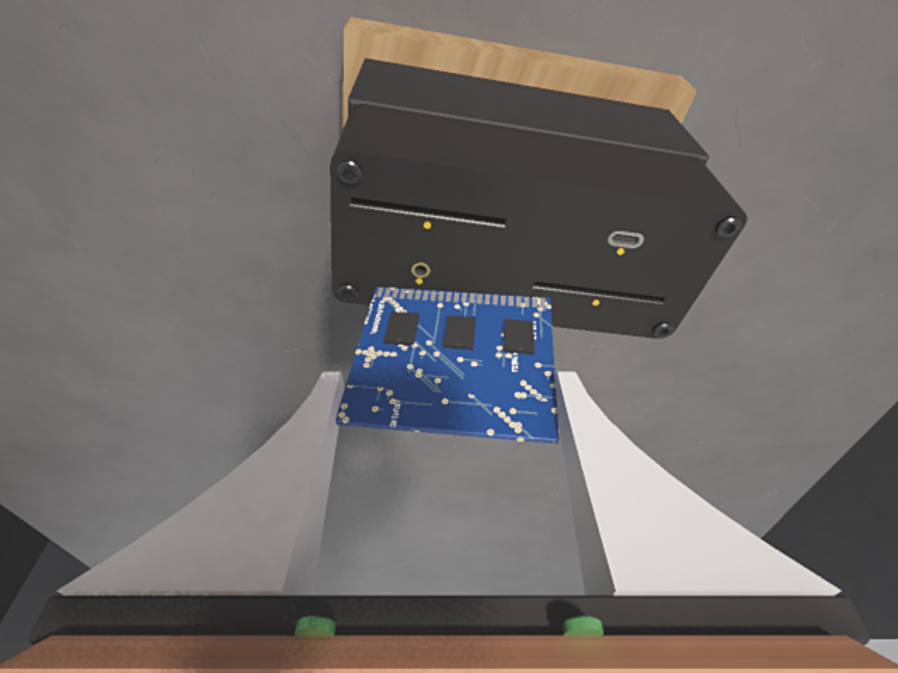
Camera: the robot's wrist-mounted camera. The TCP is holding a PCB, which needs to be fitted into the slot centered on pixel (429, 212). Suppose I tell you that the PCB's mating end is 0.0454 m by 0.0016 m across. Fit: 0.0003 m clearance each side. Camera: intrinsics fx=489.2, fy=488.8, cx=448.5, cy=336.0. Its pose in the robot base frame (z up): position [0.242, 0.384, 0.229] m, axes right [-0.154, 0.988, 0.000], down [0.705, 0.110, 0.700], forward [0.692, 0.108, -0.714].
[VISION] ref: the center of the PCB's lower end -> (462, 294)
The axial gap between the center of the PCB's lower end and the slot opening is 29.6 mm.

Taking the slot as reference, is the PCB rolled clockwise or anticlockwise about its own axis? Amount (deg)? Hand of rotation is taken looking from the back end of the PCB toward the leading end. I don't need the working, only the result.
anticlockwise, 9 degrees

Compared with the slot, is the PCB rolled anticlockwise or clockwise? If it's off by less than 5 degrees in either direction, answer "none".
anticlockwise

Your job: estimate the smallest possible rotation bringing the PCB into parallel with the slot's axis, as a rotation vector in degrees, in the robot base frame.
[-5, -3, 0]
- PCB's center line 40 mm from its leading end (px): (446, 422)

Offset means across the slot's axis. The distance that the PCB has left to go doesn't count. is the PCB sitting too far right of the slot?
yes

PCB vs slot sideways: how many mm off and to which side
9.4 mm, right
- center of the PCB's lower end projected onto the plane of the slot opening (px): (460, 232)

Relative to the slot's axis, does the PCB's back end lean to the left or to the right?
left

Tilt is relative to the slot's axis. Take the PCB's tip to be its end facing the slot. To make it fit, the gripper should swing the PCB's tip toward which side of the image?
Left
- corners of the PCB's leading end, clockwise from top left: (377, 286), (548, 297), (547, 302), (378, 291)

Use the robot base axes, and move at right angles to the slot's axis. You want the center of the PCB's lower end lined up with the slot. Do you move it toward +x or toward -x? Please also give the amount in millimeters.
-x, 5.3 mm

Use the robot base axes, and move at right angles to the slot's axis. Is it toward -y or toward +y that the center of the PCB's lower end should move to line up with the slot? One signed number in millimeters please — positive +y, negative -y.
-10.2
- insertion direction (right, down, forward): [0.00, -0.70, 0.71]

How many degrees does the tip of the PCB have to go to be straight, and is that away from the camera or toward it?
2°, away from the camera

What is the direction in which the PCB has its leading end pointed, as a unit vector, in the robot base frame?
[-0.05, 0.09, -0.99]

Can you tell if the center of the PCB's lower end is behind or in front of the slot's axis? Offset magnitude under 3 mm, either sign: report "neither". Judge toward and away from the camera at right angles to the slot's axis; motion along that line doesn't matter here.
behind
